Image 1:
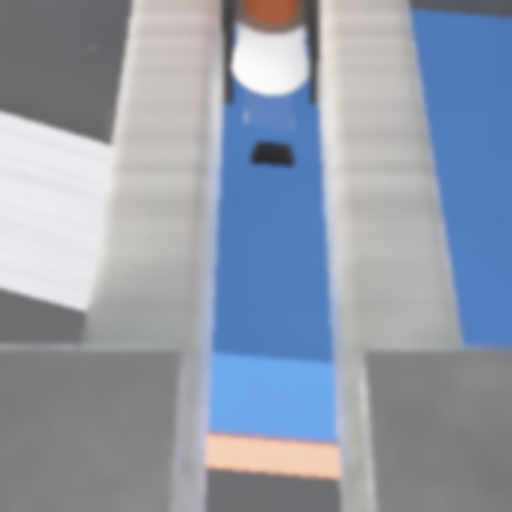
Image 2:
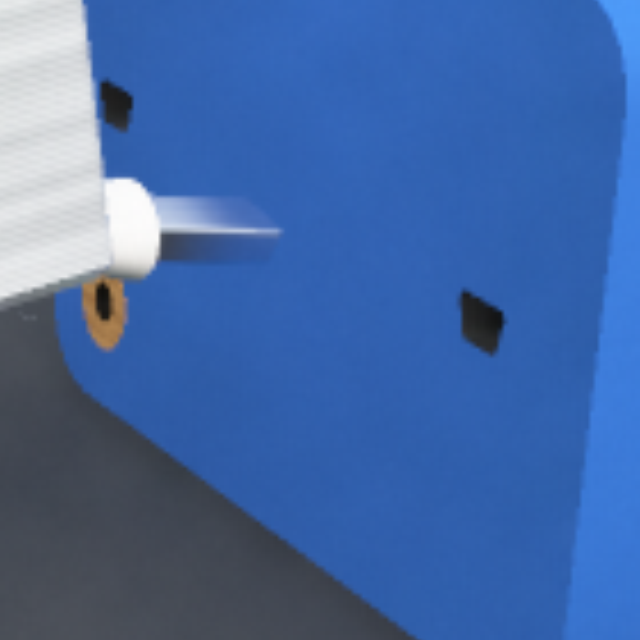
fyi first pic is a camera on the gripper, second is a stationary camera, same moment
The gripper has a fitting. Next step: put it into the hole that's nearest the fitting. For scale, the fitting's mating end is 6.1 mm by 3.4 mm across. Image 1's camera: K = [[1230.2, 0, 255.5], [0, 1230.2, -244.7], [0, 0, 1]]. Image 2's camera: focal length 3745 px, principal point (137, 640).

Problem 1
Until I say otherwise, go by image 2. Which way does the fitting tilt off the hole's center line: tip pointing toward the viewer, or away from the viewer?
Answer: Away

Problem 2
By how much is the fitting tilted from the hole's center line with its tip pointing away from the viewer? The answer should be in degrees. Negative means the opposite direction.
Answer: 5.9

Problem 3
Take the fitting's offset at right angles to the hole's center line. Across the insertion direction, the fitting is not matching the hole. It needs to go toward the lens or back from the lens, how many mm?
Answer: Back from the lens, 5 mm.

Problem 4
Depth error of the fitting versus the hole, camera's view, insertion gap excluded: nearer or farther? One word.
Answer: nearer

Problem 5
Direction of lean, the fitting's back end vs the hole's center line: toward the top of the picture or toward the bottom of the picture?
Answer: Up

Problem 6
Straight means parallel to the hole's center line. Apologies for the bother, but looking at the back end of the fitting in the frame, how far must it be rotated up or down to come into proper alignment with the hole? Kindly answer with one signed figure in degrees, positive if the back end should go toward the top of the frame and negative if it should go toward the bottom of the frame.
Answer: -4.8°

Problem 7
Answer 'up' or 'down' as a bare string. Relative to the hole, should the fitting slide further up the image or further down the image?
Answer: down

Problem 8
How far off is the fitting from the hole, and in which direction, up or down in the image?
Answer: 9 mm up

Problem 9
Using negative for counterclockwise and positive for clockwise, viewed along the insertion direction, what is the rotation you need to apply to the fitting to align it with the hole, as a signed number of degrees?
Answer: -9.7°

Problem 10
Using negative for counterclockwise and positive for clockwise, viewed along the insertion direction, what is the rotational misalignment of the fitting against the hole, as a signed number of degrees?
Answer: +9.7°

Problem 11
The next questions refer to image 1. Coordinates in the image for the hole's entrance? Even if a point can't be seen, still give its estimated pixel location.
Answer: (272, 153)

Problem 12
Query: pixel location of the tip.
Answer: (271, 116)

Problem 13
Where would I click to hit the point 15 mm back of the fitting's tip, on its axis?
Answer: (271, 52)

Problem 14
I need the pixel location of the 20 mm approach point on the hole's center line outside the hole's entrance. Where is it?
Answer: (282, 67)

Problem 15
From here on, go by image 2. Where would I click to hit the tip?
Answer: (259, 232)

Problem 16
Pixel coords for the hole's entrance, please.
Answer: (480, 324)

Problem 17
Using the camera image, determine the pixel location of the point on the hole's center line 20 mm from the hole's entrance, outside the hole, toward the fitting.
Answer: (267, 346)

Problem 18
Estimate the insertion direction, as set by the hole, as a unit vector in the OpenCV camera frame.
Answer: [0.89, -0.13, 0.43]

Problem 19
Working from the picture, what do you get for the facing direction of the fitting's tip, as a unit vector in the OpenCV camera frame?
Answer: [0.85, -0.04, 0.53]

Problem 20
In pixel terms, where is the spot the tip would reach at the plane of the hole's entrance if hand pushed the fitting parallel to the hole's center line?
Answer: (501, 210)

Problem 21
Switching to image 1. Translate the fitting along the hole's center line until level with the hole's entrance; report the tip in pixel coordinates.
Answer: (260, 214)

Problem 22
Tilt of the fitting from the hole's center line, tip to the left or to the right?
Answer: Right

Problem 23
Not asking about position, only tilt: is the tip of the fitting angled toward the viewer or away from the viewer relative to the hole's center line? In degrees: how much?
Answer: 6.8 deg away
